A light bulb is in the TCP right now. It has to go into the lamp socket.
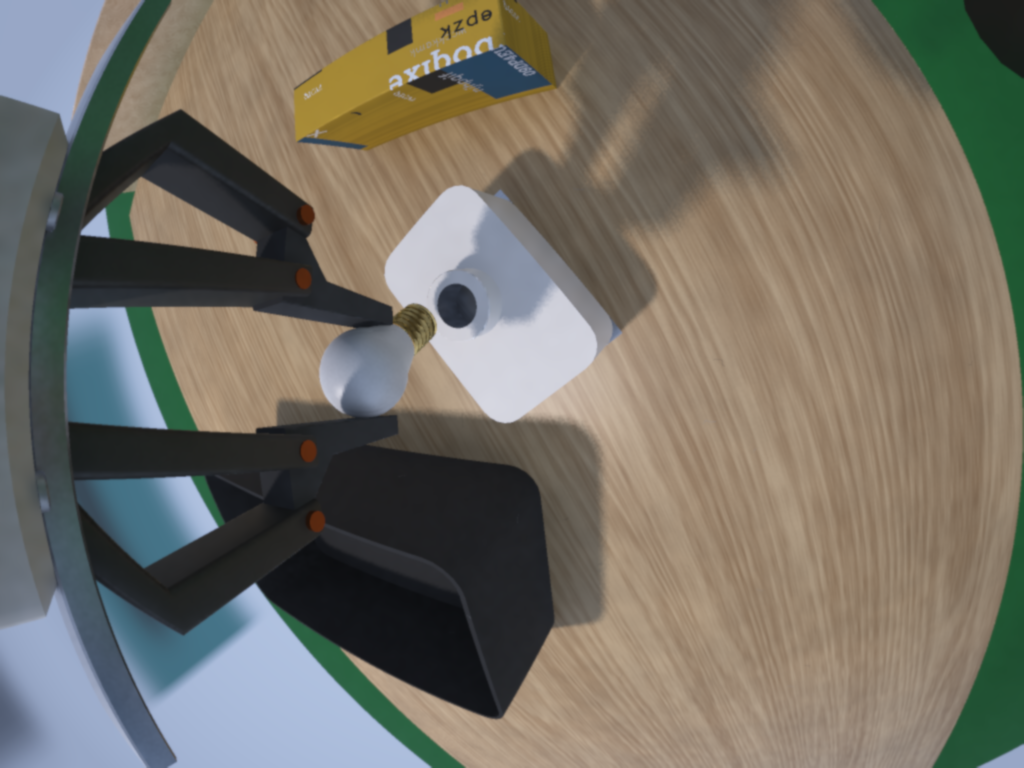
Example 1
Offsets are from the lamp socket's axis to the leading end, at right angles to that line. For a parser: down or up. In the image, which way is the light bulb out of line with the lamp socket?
down

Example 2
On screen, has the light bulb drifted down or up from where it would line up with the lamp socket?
Down

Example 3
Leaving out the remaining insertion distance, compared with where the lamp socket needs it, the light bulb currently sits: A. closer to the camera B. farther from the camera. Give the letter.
B

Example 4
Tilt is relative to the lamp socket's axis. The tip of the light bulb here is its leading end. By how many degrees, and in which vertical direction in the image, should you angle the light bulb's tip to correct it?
19° down

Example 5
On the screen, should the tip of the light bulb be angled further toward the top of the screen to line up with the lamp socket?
No

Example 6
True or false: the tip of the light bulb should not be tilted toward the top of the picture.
True

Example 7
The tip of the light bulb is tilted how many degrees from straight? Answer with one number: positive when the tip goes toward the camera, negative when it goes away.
+7°

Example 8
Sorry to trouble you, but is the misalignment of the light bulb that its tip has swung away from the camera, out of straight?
No

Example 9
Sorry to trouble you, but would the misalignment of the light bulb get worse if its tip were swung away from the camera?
No
